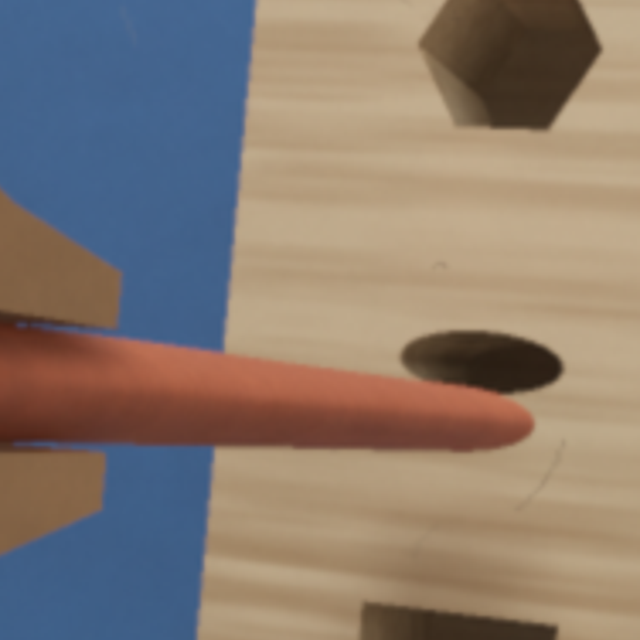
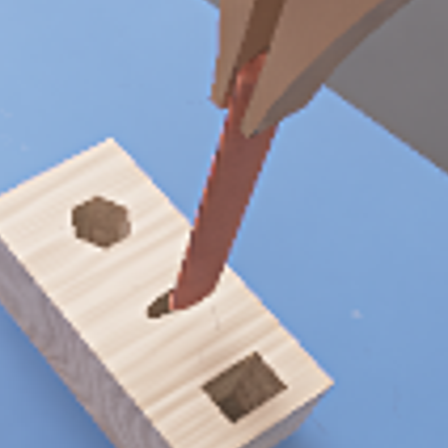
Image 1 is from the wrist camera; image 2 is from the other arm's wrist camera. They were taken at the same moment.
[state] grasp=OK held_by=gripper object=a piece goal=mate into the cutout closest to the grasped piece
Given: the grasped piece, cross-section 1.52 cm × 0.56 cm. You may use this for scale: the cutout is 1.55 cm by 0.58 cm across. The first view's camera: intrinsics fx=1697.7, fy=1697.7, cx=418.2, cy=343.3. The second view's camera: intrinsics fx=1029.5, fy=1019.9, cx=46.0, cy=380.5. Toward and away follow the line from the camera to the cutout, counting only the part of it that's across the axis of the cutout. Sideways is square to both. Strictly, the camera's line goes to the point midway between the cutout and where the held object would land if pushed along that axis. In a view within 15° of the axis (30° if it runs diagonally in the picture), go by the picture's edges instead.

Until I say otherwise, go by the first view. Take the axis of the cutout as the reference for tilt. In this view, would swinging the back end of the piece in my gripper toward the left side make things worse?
Yes
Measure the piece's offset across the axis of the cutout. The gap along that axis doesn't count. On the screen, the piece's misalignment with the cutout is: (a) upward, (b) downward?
(b) downward
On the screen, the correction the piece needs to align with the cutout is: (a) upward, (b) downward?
(a) upward
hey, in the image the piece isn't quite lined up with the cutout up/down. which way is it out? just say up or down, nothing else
down
